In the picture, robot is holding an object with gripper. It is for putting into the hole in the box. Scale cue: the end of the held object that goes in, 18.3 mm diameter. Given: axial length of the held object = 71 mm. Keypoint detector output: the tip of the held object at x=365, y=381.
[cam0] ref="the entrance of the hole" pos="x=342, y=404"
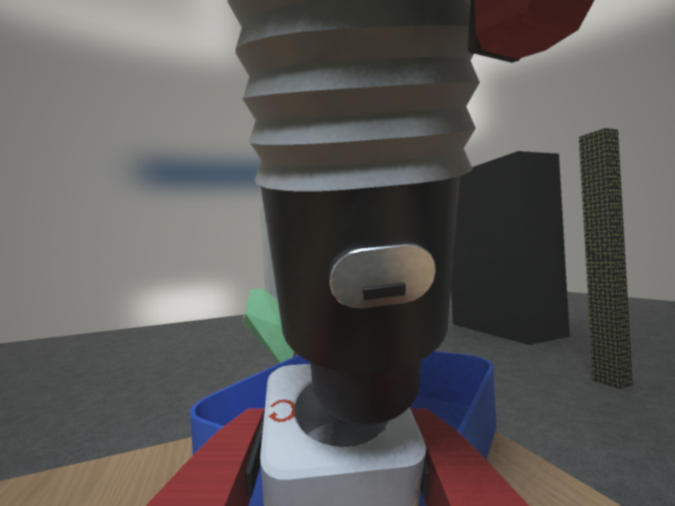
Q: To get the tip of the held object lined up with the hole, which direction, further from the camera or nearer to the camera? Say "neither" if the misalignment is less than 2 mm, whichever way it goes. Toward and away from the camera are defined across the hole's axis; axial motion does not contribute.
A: Further

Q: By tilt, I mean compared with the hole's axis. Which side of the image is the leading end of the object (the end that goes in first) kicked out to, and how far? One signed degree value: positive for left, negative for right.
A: -4°

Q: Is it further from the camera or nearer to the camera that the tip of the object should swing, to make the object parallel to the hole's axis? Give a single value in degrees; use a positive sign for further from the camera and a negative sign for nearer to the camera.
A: -5
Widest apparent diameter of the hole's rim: 96 px
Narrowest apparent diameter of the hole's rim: 71 px
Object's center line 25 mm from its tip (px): x=360, y=249
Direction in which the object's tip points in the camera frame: [0.06, 0.92, 0.39]
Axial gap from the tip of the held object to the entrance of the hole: 10 mm
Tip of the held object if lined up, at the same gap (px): x=343, y=363
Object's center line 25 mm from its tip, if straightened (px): x=372, y=244
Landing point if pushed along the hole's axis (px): x=363, y=424
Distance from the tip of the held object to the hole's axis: 6 mm
